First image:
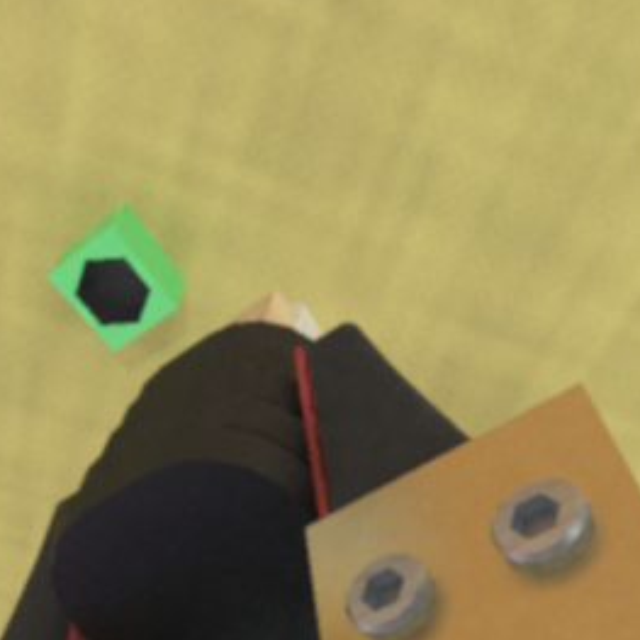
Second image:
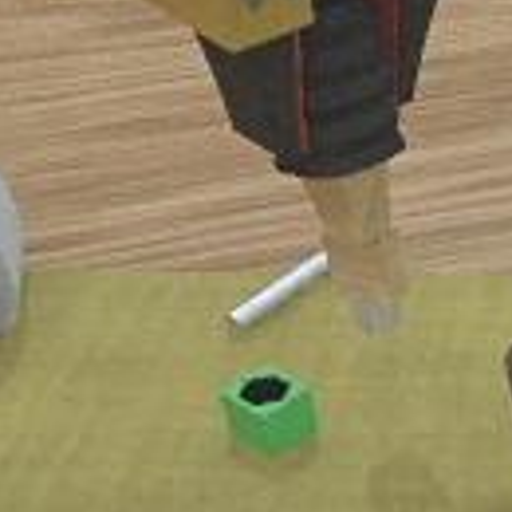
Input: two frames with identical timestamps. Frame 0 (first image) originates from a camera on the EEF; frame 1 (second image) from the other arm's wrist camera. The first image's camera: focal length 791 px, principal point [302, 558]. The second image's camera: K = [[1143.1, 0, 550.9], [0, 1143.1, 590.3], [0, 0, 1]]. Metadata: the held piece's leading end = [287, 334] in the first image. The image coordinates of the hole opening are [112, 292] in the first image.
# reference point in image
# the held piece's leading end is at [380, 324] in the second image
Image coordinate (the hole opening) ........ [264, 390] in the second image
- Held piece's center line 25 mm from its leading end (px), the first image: [268, 401]
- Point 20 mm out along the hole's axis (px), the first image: [84, 349]
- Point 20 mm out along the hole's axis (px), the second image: [245, 311]
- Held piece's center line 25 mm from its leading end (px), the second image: [354, 213]
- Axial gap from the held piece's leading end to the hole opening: 12 mm
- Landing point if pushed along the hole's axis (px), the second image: [387, 370]
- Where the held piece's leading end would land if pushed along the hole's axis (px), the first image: [289, 301]
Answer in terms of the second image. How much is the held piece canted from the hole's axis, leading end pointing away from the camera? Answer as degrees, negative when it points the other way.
-7
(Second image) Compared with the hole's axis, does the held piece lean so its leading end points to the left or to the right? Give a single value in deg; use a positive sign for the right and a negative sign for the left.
4
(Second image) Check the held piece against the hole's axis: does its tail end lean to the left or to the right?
Left
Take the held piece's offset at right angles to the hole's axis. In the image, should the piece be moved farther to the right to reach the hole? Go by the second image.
No
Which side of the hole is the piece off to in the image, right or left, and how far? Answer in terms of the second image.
Right, 28 mm
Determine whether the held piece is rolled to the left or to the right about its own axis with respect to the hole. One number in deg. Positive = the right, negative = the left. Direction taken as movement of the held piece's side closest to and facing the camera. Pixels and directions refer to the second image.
0
